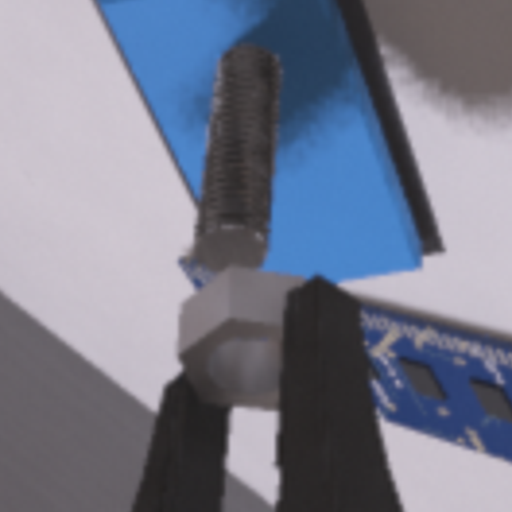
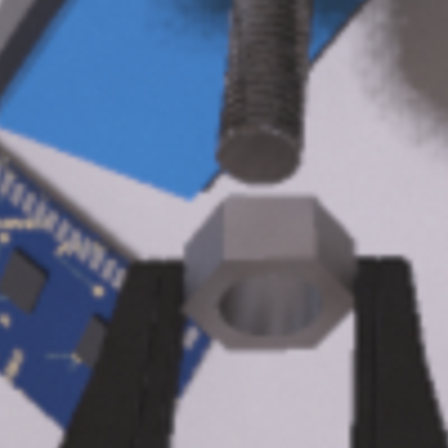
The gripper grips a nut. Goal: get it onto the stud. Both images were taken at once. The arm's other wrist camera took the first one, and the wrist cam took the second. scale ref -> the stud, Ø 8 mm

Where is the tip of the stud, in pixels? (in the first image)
(230, 253)
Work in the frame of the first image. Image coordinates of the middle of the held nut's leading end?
(254, 311)
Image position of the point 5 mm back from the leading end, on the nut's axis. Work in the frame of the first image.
(253, 351)
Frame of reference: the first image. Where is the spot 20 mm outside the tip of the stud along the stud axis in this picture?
(212, 420)
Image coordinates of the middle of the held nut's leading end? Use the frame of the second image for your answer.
(270, 240)
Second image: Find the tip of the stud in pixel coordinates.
(258, 159)
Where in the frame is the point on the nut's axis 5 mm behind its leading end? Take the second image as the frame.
(270, 288)
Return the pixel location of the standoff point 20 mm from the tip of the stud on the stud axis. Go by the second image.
(241, 353)
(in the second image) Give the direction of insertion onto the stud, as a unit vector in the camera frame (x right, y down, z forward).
[0.00, -0.66, 0.75]
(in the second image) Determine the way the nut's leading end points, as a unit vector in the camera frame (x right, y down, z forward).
[-0.07, -0.67, 0.74]
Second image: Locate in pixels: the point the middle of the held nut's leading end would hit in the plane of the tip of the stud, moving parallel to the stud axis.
(275, 179)
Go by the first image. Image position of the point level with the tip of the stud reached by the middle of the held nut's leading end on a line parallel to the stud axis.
(258, 259)
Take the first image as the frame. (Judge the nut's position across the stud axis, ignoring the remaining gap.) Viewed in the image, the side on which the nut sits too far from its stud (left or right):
Right
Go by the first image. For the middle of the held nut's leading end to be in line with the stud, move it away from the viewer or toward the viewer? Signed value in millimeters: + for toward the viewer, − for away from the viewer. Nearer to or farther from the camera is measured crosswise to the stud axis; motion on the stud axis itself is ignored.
0.6
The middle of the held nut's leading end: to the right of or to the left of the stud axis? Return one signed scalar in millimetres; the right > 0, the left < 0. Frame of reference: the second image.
1.6
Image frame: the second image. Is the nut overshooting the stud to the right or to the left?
right
